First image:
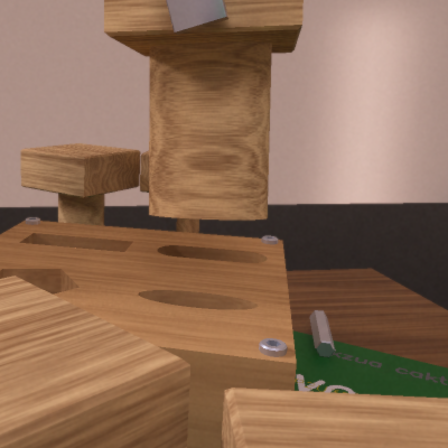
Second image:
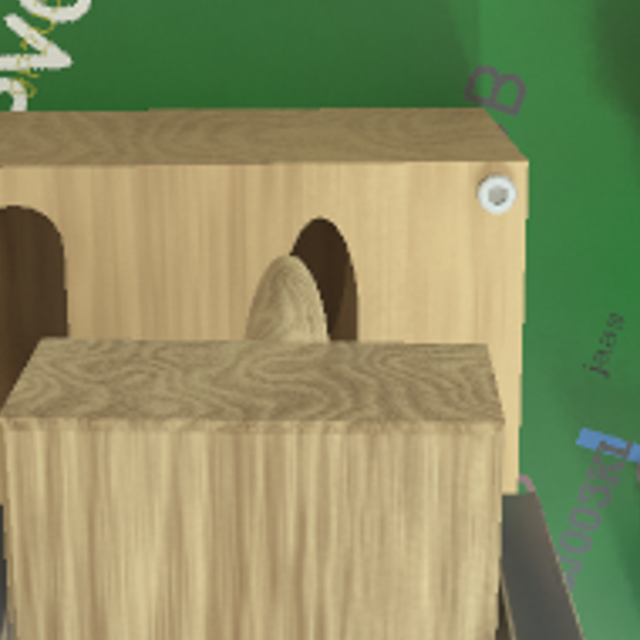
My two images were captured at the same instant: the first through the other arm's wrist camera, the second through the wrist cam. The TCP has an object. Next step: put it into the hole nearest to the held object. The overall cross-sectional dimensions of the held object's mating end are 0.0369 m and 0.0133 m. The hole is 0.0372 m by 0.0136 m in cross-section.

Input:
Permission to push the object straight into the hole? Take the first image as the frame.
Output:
No. Swing the object's tail end 4° nearer to the camera, pivoting on its tip. Shift the object 1.8 mm to the left and 6.2 mm nearer to the camera. Then slide it straight in.
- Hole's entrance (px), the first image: [196, 299]
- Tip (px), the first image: [206, 216]
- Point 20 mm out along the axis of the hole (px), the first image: [199, 237]
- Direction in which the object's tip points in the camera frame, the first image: [0.00, 0.99, 0.10]
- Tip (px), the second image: [286, 365]
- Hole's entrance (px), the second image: [320, 320]
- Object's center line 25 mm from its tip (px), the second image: [278, 435]
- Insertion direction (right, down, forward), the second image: [-0.08, -0.24, 0.97]
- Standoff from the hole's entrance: 25.3 mm
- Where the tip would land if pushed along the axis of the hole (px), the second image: [283, 314]
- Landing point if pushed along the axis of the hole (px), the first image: [202, 293]
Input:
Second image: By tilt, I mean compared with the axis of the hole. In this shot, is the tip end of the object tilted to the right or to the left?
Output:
It's tilted to the right.
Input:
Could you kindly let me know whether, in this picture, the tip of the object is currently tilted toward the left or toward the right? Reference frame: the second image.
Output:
The tip is tilted toward the right.
